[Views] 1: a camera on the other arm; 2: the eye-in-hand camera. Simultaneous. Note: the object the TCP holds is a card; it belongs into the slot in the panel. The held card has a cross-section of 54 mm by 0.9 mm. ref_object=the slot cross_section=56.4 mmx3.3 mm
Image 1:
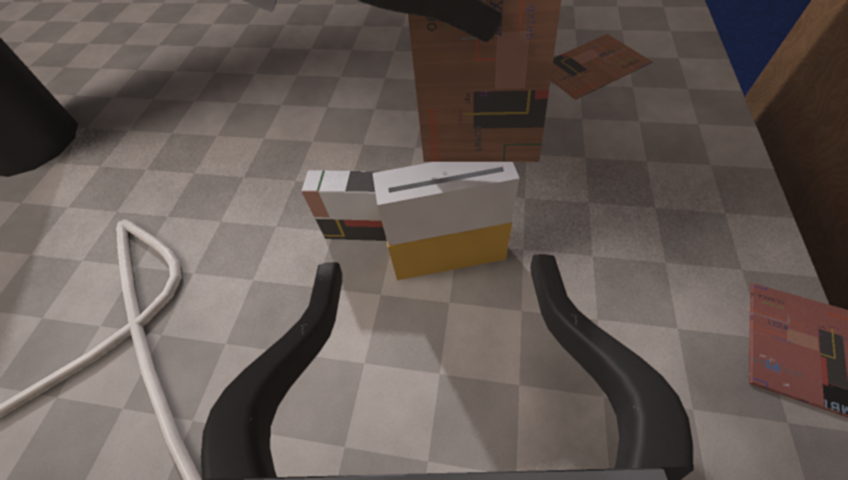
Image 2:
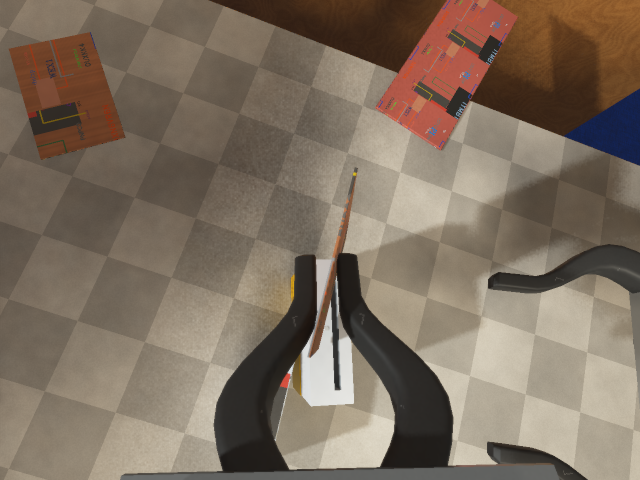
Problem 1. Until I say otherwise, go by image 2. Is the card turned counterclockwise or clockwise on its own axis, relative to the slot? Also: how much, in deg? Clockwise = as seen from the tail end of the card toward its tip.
16° clockwise
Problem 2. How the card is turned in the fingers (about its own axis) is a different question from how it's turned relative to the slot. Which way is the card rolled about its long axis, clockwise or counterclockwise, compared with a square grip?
Clockwise
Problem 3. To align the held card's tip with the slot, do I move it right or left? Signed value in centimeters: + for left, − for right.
-0.3
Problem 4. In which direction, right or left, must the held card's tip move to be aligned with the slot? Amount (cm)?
0.3 cm right
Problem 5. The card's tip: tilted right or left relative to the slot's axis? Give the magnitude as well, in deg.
11° right
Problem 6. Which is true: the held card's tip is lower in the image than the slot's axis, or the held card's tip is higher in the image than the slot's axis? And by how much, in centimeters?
1.7 cm higher
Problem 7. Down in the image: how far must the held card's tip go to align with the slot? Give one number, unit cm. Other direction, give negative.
1.7
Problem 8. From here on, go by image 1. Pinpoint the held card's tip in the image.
(480, 161)
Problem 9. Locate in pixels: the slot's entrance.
(446, 179)
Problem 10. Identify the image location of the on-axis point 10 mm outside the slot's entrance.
(445, 165)
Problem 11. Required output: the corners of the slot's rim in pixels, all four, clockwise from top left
(388, 187), (502, 166), (504, 171), (388, 193)
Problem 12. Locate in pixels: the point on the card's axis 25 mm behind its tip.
(480, 112)
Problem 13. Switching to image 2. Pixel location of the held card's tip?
(331, 291)
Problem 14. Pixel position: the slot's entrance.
(335, 328)
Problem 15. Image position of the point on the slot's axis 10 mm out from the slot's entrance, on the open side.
(339, 328)
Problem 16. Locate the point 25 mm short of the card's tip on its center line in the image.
(332, 285)
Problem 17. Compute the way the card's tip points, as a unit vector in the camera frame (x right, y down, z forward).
[0.04, 0.24, 0.97]
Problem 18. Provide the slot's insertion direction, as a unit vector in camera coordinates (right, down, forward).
[-0.16, 0.23, 0.96]
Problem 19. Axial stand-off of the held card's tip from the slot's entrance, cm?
0.6 cm
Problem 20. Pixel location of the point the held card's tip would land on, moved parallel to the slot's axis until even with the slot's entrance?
(329, 292)
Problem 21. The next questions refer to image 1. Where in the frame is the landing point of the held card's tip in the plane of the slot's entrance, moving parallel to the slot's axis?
(479, 169)
